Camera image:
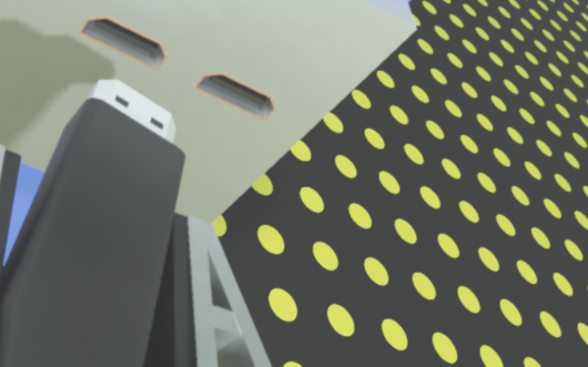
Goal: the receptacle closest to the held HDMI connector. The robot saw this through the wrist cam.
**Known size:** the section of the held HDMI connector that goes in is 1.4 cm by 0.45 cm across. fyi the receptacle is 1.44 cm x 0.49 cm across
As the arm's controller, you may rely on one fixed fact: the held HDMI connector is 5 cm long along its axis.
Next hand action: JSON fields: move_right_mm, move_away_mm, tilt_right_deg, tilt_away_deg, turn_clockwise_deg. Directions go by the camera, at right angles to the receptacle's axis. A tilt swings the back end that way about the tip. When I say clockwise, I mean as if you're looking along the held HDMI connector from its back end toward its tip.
{"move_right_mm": -2.8, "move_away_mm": -1.2, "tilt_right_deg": 8, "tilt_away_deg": 7, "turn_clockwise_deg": -2}

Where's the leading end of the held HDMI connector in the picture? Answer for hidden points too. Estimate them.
(136, 105)

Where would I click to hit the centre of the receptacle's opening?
(126, 40)

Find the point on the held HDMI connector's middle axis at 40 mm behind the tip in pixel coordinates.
(68, 321)

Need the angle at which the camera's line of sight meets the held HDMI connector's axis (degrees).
37.7°

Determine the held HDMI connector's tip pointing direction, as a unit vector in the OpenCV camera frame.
[0.15, -0.51, 0.85]

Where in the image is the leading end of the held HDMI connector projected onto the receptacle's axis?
(119, 97)

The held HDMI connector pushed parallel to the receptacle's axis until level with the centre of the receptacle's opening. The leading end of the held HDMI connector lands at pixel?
(142, 48)

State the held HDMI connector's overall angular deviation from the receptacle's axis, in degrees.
10.5°
